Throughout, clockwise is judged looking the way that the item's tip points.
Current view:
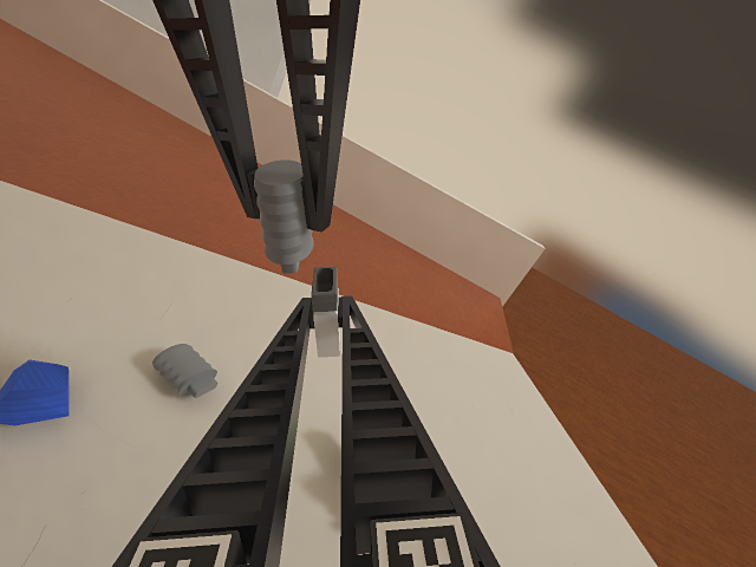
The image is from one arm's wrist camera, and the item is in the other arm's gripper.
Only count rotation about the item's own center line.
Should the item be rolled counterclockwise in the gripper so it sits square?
No

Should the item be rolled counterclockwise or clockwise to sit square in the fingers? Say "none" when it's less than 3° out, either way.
Clockwise
